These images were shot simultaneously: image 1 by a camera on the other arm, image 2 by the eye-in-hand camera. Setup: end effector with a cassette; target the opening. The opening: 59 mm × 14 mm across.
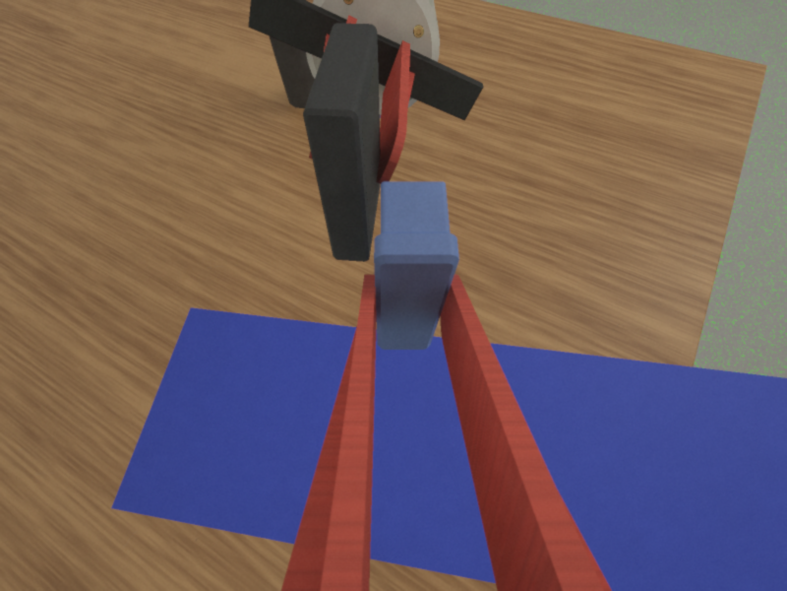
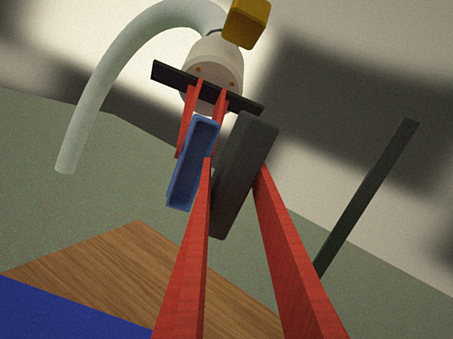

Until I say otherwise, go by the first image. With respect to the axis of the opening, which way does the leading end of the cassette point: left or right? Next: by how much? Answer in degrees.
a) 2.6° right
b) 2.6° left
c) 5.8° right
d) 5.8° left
d

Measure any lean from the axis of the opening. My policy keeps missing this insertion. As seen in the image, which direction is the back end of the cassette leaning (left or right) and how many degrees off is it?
Right, 5.8 degrees

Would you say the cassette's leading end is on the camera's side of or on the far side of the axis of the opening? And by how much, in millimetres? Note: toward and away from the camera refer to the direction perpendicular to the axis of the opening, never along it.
14.3 mm to the camera's side

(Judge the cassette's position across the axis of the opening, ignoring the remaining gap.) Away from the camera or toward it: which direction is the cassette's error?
Toward the camera.

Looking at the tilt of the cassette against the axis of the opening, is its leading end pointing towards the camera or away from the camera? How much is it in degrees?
5.3° towards

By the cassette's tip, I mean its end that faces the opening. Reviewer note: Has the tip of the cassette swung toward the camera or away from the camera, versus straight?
The tip has swung 5.3° toward the camera.

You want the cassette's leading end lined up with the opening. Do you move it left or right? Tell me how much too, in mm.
20.1 mm right

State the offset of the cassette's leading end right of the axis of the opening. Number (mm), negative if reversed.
-20.1

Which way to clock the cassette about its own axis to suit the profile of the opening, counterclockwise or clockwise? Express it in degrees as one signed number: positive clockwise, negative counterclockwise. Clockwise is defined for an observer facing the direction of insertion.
-1.3

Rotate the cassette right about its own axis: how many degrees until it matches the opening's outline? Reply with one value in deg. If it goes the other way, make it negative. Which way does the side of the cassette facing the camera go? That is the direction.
1.3

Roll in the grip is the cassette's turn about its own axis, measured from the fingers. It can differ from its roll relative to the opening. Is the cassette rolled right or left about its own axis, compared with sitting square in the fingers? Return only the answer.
left
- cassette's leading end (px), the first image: (342, 203)
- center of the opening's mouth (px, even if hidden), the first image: (406, 248)
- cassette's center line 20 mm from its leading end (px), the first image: (351, 158)
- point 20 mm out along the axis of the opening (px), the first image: (405, 199)
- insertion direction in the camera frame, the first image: [0.00, 0.90, -0.43]
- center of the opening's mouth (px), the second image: (192, 167)
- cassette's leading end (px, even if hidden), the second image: (230, 158)
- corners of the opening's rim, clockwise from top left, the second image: (197, 119), (218, 127), (187, 210), (167, 205)
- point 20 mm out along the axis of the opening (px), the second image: (192, 177)
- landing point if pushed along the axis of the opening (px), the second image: (229, 156)
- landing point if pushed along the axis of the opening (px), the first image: (341, 220)

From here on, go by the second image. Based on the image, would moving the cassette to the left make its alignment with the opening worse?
No
